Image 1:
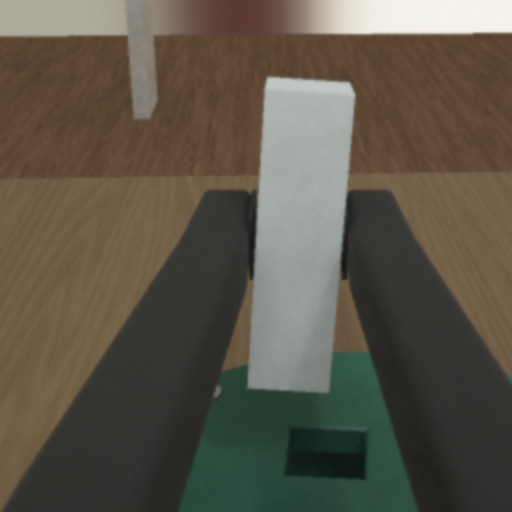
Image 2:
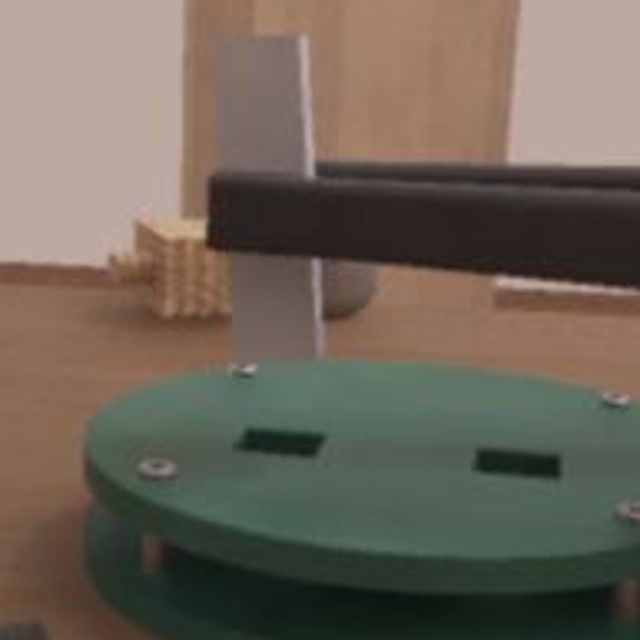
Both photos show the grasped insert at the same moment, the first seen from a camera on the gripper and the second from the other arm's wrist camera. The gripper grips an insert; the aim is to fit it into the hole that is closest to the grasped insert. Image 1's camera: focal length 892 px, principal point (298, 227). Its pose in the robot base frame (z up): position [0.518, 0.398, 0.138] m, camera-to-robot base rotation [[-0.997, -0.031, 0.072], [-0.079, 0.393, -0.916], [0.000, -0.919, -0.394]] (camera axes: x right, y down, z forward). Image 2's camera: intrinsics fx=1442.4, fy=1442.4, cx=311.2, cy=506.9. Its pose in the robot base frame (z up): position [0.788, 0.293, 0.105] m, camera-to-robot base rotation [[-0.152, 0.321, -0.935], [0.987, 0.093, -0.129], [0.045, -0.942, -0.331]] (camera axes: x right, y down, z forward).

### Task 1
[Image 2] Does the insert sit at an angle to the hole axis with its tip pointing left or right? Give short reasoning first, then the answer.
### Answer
Tip at (280, 356)
50 mm back along its center line: (261, 72)
If it were straight, that would be at (291, 72)
The difference has a component of 29.4 px left
At about 5.76 px/mm, that's 29.4 / 5.76 = 5.1 mm
Its rear end leans asin(5.1 / 50) = 6° that way, so its tip points right
=> Right

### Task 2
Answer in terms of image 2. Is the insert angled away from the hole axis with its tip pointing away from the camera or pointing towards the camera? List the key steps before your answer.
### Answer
If it were straight, the insert would be seen about 77° from end-on
It's seen about 81° from end-on
Its rear end leans 81 - 77 = 4° away from the camera, so its tip points towards the camera
=> Towards

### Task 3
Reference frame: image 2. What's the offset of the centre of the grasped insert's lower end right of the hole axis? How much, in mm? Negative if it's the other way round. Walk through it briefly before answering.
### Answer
Tip at (280, 356), hole at (278, 441)
Gap along the axis ≈ 18.7 mm
Pushed straight in, it lands at (276, 453)
Its miss has a component of 2.1 px left
Scale that way ≈ 5.25 px/mm
Offset = 2.1 / 5.25 = 0.4 mm
=> -0.4

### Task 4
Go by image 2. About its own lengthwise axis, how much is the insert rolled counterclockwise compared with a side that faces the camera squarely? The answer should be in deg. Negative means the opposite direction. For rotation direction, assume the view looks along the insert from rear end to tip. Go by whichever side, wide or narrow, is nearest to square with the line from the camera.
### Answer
-6

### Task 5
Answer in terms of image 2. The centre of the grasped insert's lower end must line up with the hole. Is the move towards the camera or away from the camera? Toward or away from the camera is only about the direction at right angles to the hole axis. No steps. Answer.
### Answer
Away

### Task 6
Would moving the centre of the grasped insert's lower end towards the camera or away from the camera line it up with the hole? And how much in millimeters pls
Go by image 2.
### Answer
7.6 mm away

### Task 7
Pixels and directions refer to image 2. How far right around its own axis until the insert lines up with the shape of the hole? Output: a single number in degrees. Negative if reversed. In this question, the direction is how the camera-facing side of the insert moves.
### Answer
-5
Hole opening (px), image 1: (326, 450)
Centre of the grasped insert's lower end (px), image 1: (288, 372)
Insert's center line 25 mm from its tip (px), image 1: (297, 250)
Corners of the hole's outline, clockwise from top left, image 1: (290, 425), (365, 428), (365, 477), (283, 473)
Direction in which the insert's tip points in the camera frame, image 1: [-0.07, 0.95, 0.29]
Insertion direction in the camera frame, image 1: [0.00, 0.92, 0.39]
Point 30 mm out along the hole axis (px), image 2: (284, 287)
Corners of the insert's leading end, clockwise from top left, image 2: (244, 351), (323, 347), (318, 361), (233, 364)
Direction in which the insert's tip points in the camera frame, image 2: [0.06, 0.96, 0.26]
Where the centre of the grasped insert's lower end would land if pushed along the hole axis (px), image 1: (288, 451)

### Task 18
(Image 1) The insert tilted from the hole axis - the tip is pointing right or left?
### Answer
Left

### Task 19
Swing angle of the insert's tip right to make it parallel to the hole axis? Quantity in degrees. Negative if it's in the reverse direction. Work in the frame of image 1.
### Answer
+4
